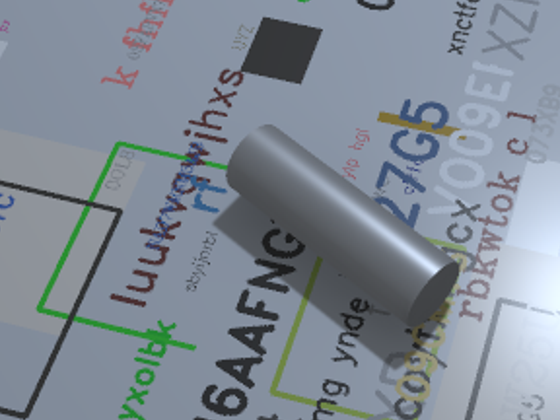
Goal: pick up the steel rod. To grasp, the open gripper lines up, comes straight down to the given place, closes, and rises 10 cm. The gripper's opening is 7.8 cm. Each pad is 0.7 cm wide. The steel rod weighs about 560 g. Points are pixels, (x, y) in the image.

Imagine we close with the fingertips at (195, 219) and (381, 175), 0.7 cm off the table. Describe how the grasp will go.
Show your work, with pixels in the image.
Way in: clear.
The fingers overlap it by 2.3 cm from their tips.
Width at the pads: 4.0 cm
Once gripped, the pads press on it about 25° from head-on.
Weight: about 560 g
Center of mass: (340, 223), 2.8 cm horizontally from the middle of where it's gripped
That's more twist than the pads can resist.
Answer: It swings in the fingers, since they grip too far from its center of mass.
